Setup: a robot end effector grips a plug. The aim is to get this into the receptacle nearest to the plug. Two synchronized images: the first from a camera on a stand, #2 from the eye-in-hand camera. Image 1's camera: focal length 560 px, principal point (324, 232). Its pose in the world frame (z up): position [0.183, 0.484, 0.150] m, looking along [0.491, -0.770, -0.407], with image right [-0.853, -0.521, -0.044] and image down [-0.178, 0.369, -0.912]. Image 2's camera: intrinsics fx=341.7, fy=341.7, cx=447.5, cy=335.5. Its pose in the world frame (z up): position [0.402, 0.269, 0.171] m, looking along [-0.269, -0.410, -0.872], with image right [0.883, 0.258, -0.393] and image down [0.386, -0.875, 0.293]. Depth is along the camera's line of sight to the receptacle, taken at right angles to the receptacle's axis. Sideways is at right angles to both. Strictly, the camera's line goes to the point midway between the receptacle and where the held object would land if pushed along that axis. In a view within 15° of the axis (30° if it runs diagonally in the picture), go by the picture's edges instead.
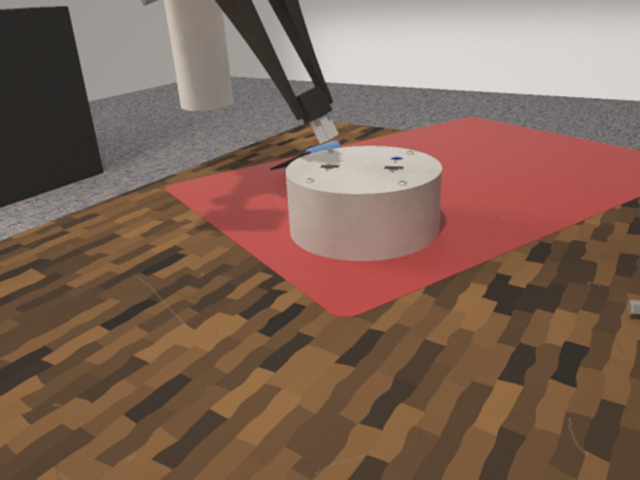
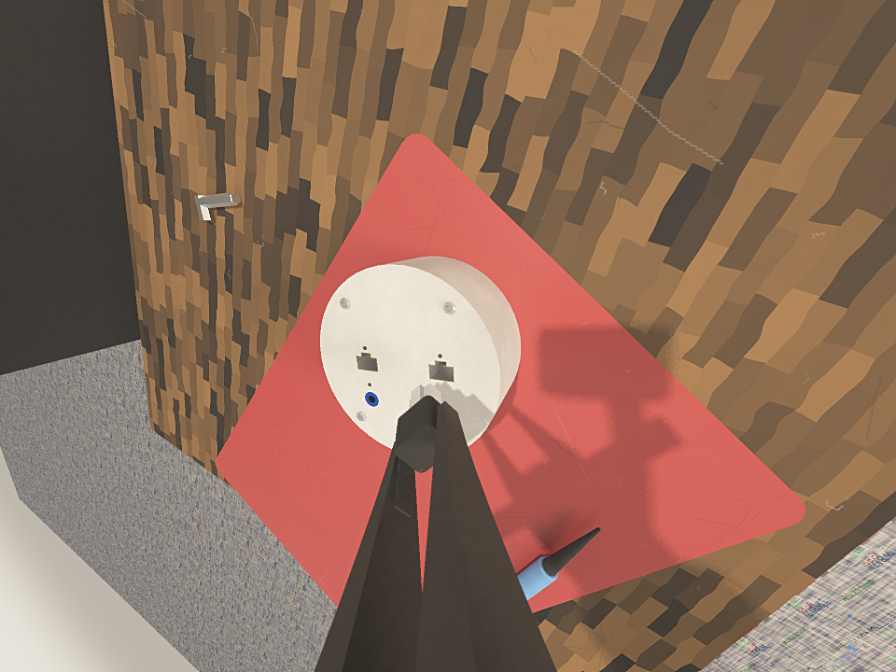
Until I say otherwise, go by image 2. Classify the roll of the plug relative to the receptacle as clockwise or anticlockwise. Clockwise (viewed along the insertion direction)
Anticlockwise
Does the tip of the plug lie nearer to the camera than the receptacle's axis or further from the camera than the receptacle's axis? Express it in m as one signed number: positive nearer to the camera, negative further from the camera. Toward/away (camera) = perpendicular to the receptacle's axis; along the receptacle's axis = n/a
-0.002
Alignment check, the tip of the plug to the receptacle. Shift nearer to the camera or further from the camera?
Nearer
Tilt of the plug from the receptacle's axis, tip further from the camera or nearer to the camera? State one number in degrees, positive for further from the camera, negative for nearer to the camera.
15.1
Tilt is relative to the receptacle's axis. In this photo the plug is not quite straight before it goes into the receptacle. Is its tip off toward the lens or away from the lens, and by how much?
Away from the lens, 15.1°
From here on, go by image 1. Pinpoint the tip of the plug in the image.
(329, 139)
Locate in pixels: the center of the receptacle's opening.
(329, 166)
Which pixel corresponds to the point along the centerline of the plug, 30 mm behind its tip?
(307, 95)
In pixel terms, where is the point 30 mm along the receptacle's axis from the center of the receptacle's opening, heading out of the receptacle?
(328, 119)
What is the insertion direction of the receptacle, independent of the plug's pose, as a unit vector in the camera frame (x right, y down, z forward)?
[0.04, 0.91, 0.41]
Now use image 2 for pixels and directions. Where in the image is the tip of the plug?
(425, 395)
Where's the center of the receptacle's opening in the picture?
(441, 373)
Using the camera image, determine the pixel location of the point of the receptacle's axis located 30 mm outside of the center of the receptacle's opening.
(408, 403)
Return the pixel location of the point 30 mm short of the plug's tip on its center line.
(424, 444)
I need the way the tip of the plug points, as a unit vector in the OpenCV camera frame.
[-0.06, -0.38, 0.92]
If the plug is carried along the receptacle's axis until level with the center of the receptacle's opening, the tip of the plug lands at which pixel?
(442, 379)
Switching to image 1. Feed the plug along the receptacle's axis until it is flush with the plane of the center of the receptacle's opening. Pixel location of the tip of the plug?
(330, 165)
